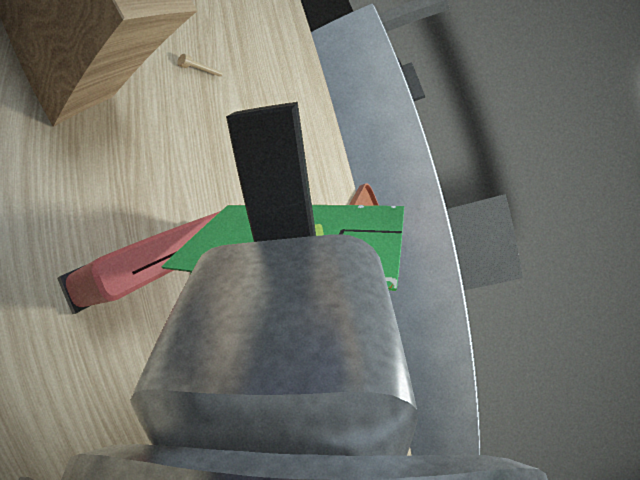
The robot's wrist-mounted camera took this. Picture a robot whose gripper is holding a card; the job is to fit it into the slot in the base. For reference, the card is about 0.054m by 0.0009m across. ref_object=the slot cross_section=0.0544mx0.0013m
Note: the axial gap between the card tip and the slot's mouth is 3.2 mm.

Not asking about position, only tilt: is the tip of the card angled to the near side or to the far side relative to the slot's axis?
near side

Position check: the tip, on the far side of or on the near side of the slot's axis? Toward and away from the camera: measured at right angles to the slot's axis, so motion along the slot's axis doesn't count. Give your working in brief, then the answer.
Tip at (198, 232), slot at (182, 250)
Gap along the axis ≈ 3.2 mm
Pushed straight in, it lands at (193, 234)
Its miss has a component of 16.1 px to the far side
Scale that way ≈ 1.74 px/mm
Offset = 16.1 / 1.74 = 9.3 mm
Answer: far side

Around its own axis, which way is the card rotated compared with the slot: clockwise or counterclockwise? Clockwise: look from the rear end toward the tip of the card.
counterclockwise

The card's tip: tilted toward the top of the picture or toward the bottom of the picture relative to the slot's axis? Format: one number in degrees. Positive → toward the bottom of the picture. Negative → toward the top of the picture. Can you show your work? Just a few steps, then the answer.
Tip at (198, 232)
50 mm back along its center line: (304, 236)
If it were straight, that would be at (287, 198)
The difference has a component of 41.8 px toward the bottom of the picture
At about 2.77 px/mm, that's 41.8 / 2.77 = 15.1 mm
Its rear end leans asin(15.1 / 50) = 18° that way, so its tip points toward the top of the picture
Answer: -18

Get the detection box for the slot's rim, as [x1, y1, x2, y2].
[133, 231, 221, 274]

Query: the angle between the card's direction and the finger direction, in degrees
75°

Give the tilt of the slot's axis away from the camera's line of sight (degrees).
37°
